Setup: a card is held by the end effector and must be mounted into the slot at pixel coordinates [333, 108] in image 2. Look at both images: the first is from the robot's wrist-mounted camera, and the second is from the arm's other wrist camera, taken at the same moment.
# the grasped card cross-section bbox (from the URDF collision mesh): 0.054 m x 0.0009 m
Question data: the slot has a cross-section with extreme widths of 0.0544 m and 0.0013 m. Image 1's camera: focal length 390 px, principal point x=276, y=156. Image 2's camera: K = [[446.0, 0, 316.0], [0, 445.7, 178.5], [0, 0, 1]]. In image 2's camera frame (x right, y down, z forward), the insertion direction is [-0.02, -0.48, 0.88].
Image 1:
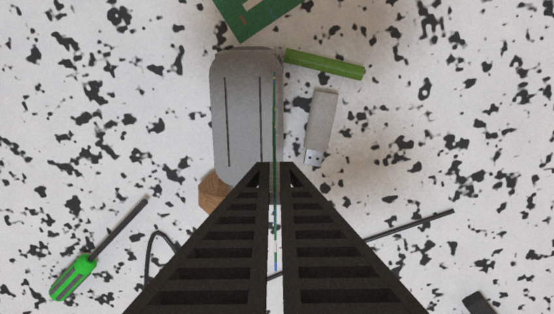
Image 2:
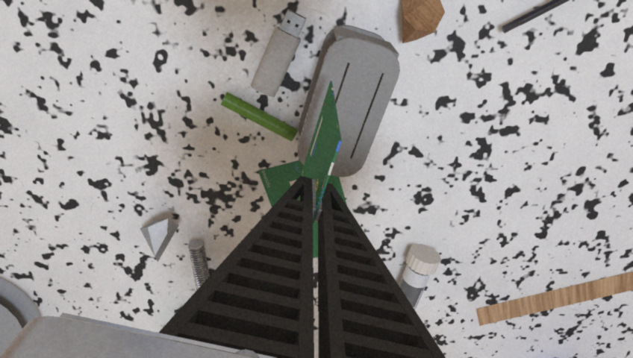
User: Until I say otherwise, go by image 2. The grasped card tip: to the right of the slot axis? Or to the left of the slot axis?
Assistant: Left
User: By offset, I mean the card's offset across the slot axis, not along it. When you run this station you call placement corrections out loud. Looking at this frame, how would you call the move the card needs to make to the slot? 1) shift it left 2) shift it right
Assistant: 2
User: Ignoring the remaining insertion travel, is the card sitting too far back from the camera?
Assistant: Yes.
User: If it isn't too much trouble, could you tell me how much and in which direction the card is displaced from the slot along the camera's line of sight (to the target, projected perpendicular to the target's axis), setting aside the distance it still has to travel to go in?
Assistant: 2.3 mm away from the camera
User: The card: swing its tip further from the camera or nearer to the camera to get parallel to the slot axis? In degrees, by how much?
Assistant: Nearer, 3°
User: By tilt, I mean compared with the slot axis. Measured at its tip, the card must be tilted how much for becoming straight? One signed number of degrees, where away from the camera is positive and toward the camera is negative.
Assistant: -3°
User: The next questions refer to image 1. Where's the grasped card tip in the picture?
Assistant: x=274, y=123
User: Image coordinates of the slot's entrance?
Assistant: x=260, y=123
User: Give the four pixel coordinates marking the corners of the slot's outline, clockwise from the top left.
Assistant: x=258, y=78, x=261, y=78, x=262, y=165, x=260, y=165
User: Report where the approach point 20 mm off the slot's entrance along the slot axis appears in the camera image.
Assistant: x=258, y=132
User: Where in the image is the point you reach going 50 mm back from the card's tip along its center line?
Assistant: x=274, y=160
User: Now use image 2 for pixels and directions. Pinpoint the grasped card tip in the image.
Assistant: x=315, y=129
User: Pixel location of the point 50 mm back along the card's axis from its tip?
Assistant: x=316, y=168
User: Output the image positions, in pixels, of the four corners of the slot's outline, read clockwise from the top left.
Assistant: x=347, y=64, x=349, y=64, x=321, y=148, x=319, y=148
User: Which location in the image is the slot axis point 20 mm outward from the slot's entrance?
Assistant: x=335, y=121
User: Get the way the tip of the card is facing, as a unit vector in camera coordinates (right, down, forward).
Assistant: [-0.01, -0.43, 0.90]
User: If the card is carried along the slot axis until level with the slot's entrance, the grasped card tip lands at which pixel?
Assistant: x=315, y=114
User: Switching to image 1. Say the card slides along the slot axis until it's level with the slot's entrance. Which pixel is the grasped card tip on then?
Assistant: x=276, y=113
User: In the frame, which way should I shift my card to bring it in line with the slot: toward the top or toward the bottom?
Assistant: bottom
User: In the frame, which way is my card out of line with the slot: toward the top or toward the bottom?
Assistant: top
